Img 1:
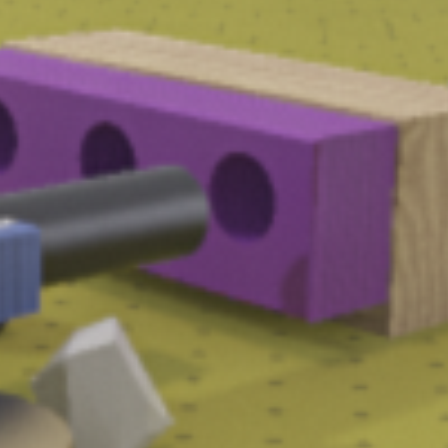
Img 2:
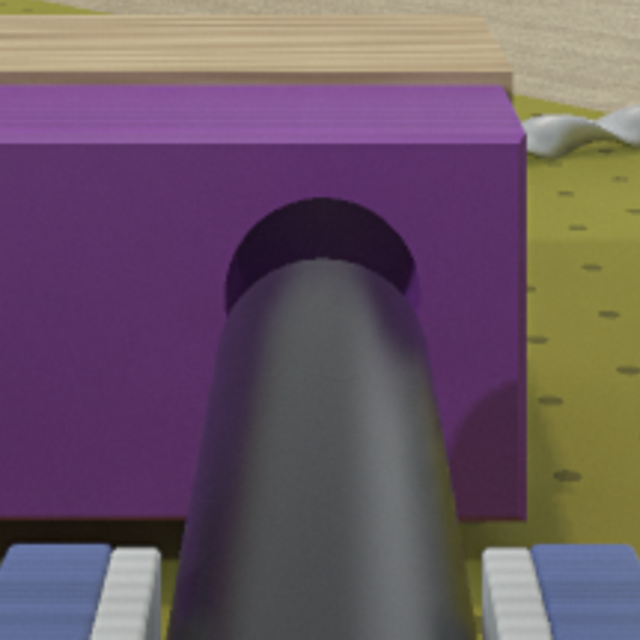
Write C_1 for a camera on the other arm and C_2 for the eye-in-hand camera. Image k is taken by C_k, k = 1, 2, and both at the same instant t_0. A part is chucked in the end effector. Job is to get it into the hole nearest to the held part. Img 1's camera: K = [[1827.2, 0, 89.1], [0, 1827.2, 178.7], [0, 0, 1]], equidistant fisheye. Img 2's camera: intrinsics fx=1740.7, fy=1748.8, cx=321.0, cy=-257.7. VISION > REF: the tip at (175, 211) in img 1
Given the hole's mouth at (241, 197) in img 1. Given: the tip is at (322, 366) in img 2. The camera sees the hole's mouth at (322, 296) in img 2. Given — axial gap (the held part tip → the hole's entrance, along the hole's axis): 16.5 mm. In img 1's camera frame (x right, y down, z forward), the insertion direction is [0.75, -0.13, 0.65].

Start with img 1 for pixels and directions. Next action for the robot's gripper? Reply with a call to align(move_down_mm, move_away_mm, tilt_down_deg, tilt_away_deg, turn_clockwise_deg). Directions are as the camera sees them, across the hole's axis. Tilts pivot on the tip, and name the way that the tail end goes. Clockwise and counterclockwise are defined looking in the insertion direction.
align(-0.1, 0.0, 0, 0, 0)
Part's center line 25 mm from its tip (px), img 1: (66, 233)
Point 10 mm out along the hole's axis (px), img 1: (202, 205)
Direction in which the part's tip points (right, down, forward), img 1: [0.75, -0.13, 0.65]
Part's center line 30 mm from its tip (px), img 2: (322, 551)
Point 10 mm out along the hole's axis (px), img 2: (322, 336)
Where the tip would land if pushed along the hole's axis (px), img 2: (322, 297)
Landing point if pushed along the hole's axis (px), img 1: (241, 198)
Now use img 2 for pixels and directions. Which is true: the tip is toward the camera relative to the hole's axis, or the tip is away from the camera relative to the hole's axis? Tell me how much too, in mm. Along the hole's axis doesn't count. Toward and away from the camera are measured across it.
0 mm
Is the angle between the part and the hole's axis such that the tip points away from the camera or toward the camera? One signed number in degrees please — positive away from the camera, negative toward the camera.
0
